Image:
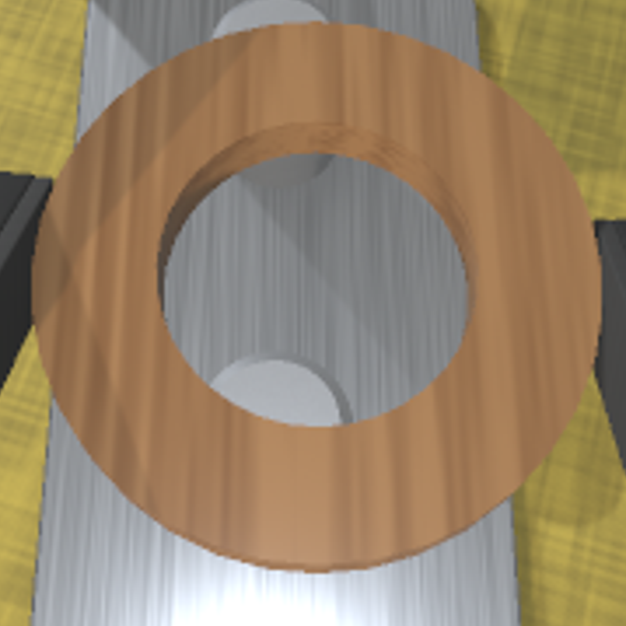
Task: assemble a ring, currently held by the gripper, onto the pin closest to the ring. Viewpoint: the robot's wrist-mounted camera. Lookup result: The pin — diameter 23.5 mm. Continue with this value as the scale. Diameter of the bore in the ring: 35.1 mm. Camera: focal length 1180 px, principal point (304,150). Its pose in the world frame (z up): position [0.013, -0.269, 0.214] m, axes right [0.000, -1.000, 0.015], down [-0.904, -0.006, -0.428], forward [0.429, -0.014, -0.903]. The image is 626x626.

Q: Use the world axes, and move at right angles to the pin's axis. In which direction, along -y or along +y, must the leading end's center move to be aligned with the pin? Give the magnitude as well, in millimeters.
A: +y, 5.0 mm
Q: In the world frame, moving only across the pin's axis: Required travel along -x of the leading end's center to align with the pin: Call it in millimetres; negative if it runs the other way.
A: 6.2
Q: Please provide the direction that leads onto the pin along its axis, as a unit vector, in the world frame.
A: [0.00, 0.00, -1.00]
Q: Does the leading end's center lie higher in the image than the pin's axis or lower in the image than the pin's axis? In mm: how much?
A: higher, 6.2 mm
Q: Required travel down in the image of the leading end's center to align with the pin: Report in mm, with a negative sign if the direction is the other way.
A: 6.2
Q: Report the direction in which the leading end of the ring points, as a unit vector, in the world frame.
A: [0.00, 0.00, -1.00]
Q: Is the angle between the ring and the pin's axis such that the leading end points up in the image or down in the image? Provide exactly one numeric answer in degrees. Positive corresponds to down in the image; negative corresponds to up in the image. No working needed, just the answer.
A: 0
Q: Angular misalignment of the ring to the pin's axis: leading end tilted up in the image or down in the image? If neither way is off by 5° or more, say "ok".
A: ok
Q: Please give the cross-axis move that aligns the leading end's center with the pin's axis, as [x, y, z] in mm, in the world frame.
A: [-6.2, 5.0, 0.0]
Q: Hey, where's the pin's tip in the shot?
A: (274,425)
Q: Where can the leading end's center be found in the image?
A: (315,290)
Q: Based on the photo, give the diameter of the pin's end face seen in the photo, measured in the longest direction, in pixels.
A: 133 px
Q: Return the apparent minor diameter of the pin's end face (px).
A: 131 px
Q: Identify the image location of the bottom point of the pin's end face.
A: (273,493)
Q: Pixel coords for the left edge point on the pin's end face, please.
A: (208,425)
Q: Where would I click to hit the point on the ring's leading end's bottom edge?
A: (317,573)
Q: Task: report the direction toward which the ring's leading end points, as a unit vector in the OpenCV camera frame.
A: [-0.02, 0.43, 0.90]
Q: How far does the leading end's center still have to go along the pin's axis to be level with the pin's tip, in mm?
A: Can't tell exactly when looking along the axis: probably 32 to 51 mm. A side view would settle it.
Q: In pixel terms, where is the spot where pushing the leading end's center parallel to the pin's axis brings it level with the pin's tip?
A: (308,383)
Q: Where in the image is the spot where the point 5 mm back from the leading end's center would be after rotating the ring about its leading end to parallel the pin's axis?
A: (316,275)
